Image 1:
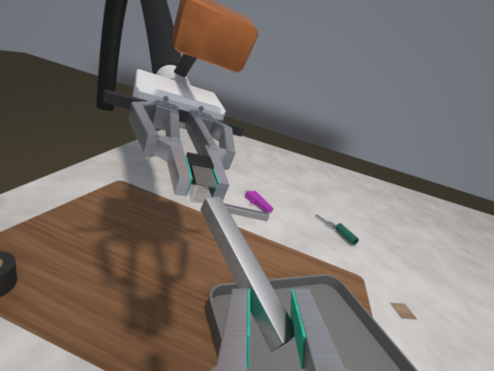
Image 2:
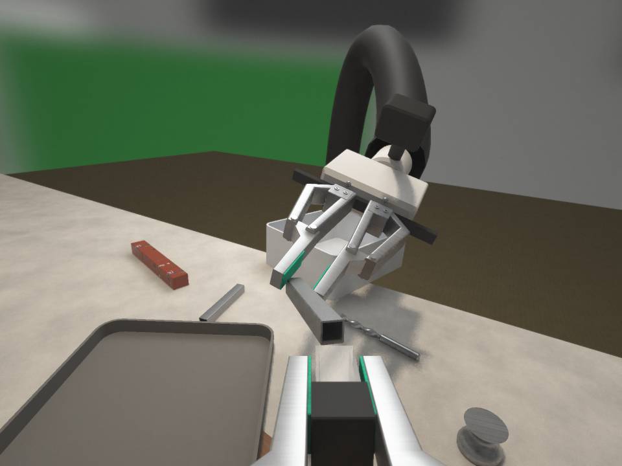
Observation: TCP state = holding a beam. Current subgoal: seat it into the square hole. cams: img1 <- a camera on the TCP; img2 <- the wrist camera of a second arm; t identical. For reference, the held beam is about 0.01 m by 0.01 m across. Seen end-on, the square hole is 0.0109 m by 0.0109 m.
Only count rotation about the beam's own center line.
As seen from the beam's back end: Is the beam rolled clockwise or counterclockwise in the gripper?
Clockwise

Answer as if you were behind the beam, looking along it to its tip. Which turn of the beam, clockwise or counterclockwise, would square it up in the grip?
Counterclockwise

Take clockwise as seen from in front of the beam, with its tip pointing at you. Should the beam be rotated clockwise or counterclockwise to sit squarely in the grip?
Clockwise

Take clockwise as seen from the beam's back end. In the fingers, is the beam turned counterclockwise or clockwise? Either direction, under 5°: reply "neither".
Clockwise
